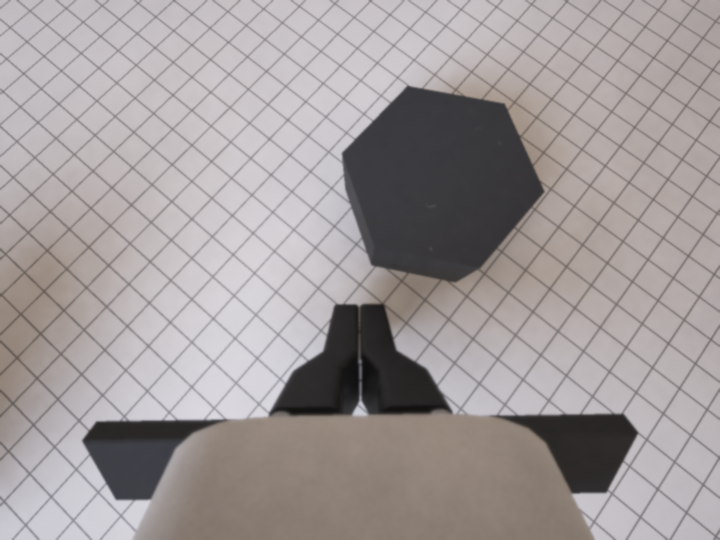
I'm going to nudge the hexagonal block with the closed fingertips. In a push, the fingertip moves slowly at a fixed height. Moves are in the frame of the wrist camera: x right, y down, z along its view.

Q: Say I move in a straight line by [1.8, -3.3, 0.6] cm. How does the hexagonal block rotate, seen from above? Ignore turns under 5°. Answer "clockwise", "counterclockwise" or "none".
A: none

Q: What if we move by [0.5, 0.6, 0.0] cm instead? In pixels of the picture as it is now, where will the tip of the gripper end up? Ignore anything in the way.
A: [374, 347]

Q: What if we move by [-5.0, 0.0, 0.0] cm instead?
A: [223, 330]

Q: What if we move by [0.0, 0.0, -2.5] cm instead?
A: [359, 344]

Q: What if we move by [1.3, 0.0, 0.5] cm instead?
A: [393, 327]
